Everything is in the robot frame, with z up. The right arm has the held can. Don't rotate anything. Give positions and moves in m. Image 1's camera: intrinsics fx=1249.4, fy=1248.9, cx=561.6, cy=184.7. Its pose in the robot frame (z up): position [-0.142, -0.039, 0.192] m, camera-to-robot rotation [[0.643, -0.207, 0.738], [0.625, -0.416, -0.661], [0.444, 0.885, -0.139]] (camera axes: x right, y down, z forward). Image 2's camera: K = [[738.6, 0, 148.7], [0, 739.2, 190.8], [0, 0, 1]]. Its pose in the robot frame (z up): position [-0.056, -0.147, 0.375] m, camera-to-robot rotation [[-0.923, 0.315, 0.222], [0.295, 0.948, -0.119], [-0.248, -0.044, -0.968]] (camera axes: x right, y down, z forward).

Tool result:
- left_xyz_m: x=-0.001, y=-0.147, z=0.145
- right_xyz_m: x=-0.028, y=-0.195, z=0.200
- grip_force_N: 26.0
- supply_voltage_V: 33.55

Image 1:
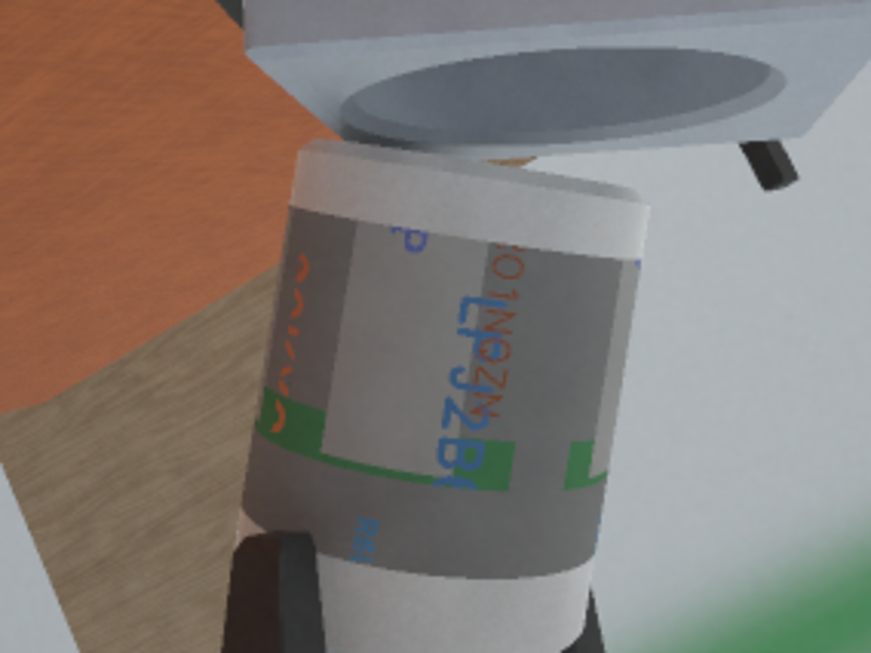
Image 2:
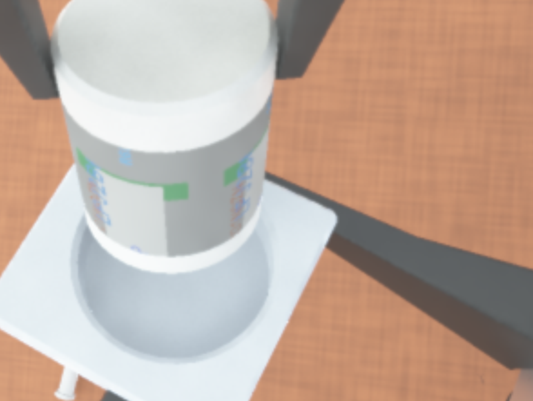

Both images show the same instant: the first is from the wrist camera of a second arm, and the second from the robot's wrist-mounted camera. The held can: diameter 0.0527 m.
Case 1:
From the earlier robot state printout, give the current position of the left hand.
x=-0.001, y=-0.147, z=0.145

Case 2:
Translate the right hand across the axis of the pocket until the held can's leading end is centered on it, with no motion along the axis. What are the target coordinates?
x=-0.025, y=-0.181, z=0.205
